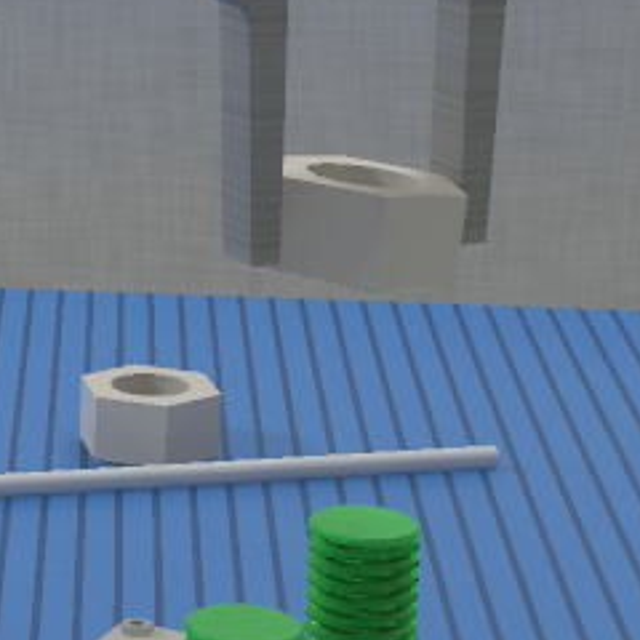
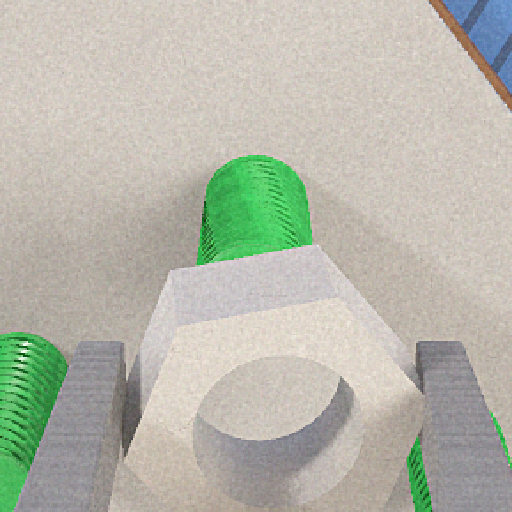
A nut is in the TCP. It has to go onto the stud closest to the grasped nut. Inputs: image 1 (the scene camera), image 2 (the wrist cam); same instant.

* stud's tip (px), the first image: (364, 521)
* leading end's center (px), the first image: (350, 268)
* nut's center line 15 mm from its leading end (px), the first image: (362, 186)
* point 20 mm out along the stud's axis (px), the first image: (368, 414)
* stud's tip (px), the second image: (254, 302)
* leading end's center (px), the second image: (262, 370)
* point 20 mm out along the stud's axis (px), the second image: (252, 356)
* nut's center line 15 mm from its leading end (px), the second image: (276, 425)
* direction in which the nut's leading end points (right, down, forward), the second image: [-0.11, -0.37, 0.92]
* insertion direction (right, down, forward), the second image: [0.00, -0.37, 0.93]
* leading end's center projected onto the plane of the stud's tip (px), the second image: (263, 246)
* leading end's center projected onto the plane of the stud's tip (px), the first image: (342, 504)
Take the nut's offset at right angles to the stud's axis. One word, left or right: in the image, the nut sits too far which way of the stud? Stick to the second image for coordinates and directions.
right
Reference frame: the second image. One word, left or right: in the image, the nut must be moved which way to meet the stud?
left
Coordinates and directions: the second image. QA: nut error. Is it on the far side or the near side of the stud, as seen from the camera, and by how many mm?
Near side, 10 mm
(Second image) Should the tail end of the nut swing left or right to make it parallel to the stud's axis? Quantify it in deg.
left, 6.5°
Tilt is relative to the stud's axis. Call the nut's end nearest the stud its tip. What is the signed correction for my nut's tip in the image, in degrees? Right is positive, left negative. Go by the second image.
6.5°
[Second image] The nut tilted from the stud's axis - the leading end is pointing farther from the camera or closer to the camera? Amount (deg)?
closer, 0.5°
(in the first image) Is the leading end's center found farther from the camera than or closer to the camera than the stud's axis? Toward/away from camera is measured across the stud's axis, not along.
farther
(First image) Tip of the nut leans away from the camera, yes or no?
No
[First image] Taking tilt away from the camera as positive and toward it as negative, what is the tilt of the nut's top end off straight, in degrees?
+3.1°
